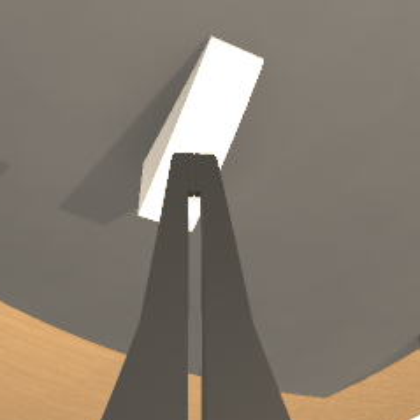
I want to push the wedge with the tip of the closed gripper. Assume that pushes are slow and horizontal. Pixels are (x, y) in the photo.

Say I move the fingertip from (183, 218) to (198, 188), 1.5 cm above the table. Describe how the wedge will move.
It slides along with almost no turn.
